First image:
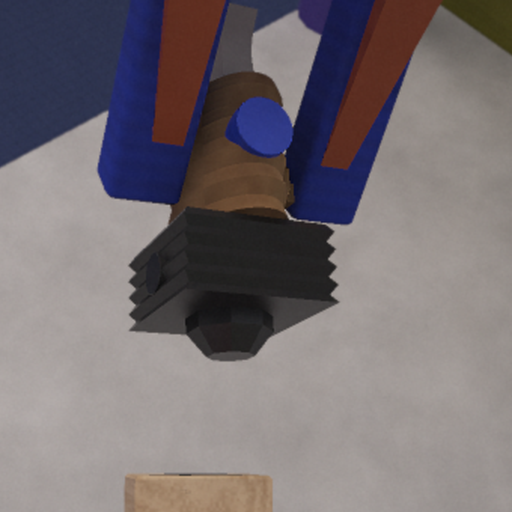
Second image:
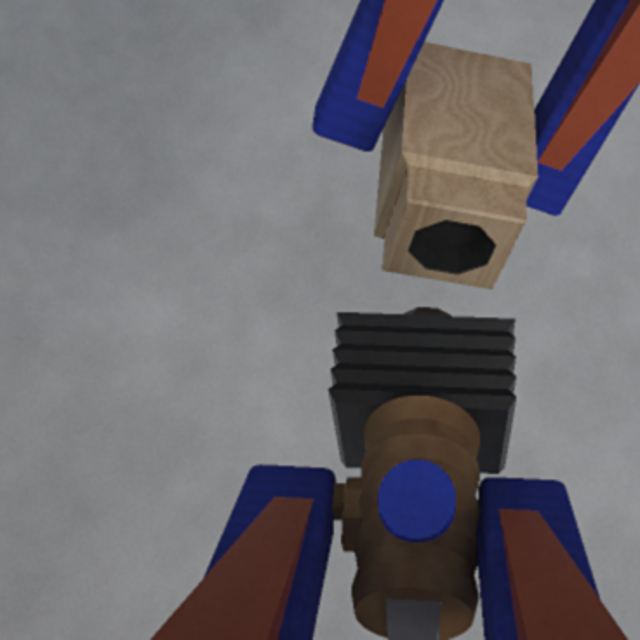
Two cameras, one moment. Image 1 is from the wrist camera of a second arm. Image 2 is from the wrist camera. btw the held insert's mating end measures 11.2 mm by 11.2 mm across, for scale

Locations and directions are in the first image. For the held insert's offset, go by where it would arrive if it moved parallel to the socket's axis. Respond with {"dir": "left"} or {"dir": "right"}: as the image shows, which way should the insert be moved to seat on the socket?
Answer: {"dir": "left"}
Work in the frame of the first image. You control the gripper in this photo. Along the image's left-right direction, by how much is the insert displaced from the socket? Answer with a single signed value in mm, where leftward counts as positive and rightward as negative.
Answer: -5 mm
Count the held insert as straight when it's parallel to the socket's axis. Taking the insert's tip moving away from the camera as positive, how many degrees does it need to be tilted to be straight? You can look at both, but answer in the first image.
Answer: 5°
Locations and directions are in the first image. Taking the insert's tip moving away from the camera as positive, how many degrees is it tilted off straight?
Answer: -5°
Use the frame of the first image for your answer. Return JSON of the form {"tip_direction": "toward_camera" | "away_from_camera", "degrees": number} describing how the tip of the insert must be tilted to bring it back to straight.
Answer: {"tip_direction": "away_from_camera", "degrees": 5}
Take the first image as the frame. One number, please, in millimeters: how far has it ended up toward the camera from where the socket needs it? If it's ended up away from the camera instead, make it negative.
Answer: +4 mm
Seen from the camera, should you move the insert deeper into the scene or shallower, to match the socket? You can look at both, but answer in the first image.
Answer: Deeper
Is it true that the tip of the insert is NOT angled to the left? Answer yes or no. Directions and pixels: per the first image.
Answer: yes
